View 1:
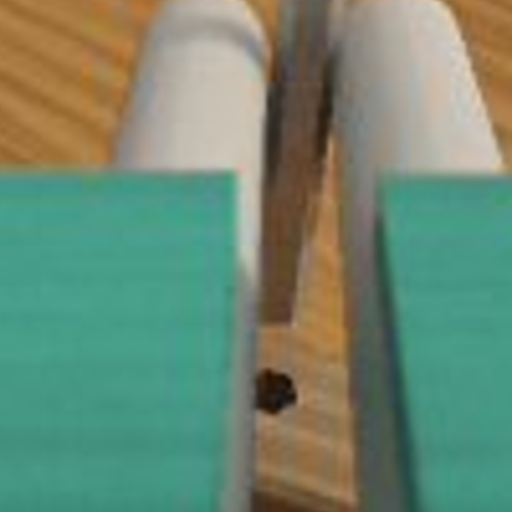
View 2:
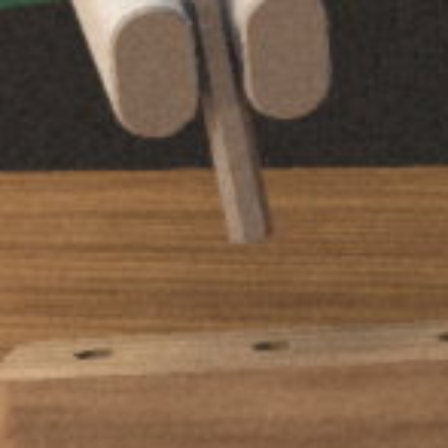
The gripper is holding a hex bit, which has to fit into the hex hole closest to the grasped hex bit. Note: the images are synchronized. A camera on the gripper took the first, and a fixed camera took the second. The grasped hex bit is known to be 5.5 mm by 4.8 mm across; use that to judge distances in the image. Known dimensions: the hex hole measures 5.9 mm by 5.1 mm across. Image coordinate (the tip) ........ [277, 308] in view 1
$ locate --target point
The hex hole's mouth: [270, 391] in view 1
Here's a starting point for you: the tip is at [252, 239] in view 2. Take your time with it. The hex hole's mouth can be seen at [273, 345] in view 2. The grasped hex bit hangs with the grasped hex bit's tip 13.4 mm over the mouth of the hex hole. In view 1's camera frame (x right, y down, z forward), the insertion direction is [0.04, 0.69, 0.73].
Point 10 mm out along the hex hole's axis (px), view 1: [269, 330]
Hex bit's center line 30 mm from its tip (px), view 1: [304, 63]
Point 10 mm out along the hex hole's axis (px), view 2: [262, 265]
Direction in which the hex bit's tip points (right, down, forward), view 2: [0.21, 0.98, 0.02]
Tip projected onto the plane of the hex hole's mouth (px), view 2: [267, 346]
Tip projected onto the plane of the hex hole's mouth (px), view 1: [277, 391]
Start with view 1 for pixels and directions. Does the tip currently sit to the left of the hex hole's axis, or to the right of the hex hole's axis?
Right
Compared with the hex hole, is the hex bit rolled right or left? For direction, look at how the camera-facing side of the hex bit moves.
Right
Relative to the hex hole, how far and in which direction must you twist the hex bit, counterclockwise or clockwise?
Twist it 21° clockwise.
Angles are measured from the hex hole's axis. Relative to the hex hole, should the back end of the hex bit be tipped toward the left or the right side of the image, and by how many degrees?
Toward the left side, 5 degrees
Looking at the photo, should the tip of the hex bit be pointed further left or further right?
It should be pointed further right.
